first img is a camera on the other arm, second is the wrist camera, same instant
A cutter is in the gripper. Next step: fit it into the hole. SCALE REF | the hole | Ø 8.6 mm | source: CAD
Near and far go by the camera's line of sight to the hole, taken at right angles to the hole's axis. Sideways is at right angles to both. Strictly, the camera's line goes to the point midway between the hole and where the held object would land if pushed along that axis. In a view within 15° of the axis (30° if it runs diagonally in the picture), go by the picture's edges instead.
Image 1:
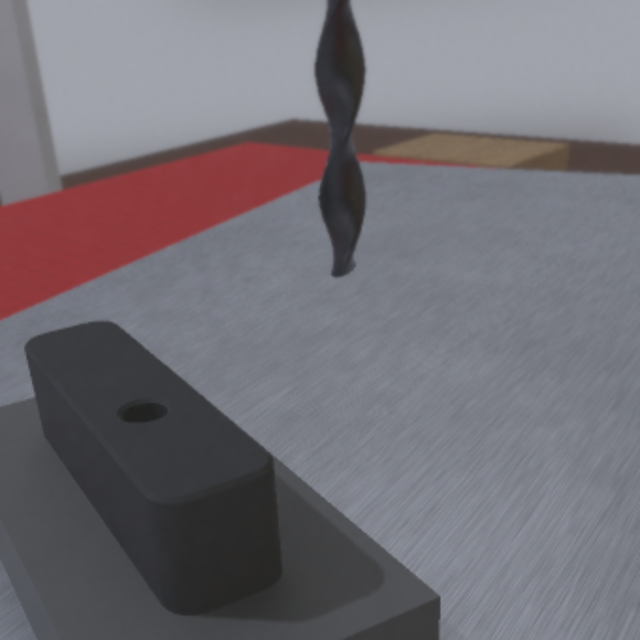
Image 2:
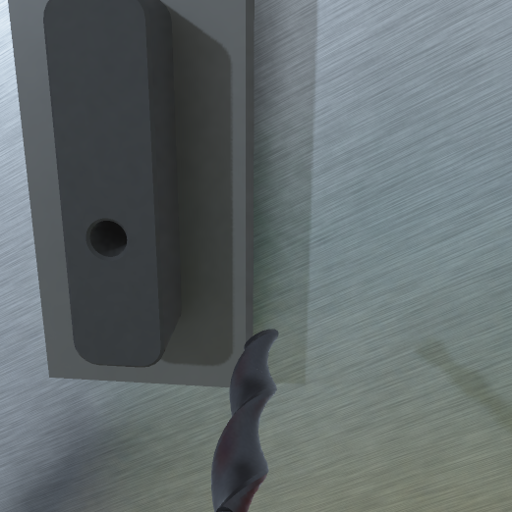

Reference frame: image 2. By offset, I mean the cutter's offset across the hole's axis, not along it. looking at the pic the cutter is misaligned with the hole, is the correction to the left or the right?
to the left

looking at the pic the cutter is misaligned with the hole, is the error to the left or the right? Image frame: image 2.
to the right

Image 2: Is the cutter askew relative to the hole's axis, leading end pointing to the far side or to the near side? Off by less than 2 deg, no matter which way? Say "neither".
Near side

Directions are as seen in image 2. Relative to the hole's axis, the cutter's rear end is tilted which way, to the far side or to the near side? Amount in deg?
Far side, 3.1 deg
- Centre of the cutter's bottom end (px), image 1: (343, 269)
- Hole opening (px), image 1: (144, 410)
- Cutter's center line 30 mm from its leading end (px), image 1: (340, 84)
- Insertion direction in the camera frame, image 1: [0.09, 0.87, 0.49]
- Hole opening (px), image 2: (107, 239)
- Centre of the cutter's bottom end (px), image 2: (261, 341)
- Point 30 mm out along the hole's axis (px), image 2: (57, 289)
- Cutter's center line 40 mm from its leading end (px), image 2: (236, 492)
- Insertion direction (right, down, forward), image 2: [0.13, -0.31, 0.94]
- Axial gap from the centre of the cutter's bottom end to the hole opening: 21.5 mm
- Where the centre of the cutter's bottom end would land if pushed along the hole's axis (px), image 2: (267, 297)
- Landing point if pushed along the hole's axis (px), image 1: (346, 381)

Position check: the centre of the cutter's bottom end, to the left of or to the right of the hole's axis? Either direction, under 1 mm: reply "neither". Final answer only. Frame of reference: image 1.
Right

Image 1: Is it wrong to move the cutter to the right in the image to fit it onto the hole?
Yes
